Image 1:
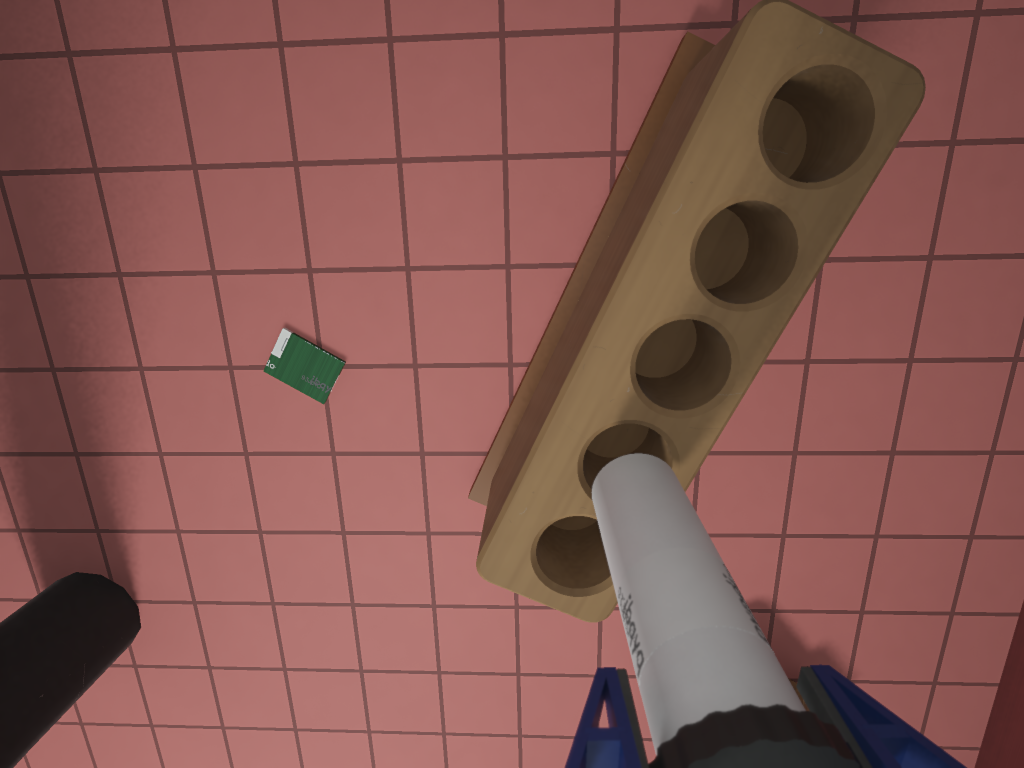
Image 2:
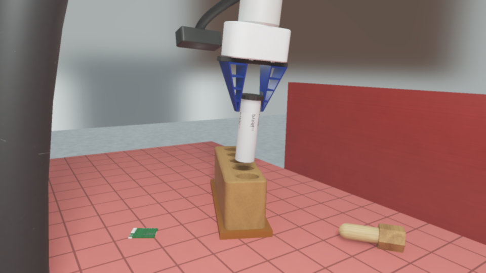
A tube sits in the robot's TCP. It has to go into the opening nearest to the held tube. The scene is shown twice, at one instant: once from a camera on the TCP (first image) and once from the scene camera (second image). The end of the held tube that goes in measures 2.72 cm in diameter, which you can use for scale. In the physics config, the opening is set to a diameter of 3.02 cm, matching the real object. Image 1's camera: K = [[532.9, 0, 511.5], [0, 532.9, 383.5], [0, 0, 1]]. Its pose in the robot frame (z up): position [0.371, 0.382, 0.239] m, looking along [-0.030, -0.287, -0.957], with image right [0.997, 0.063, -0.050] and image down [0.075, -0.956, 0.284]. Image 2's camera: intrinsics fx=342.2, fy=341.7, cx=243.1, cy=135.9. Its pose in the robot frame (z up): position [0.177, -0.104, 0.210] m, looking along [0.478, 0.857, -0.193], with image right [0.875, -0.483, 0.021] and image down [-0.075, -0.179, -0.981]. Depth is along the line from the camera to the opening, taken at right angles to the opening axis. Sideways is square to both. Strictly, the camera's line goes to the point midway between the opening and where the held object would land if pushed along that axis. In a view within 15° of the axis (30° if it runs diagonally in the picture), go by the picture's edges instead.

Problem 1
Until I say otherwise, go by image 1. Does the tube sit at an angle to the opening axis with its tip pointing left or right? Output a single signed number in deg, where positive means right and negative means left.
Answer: -1
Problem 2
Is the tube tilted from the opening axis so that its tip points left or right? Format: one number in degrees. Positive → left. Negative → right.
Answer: 1
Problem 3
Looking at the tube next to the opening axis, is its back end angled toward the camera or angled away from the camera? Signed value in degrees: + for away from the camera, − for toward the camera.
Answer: 5
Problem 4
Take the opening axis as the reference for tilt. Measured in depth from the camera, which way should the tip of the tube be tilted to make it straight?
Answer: Away from the camera
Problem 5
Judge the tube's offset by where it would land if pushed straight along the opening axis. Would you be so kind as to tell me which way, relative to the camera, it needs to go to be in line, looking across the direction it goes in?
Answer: Toward the camera
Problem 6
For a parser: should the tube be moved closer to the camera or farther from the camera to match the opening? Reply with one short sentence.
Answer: It should be moved closer to the camera.
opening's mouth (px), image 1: (628, 467)
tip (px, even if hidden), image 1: (634, 489)
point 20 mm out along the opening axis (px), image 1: (638, 496)
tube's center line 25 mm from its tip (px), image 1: (653, 539)
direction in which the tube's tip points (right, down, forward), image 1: [0.00, -0.36, 0.93]
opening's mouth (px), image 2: (243, 167)
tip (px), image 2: (244, 160)
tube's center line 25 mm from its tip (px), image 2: (246, 143)
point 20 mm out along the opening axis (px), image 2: (243, 153)
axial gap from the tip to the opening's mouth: 11 mm
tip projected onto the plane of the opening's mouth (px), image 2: (244, 167)
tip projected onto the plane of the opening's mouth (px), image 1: (628, 474)
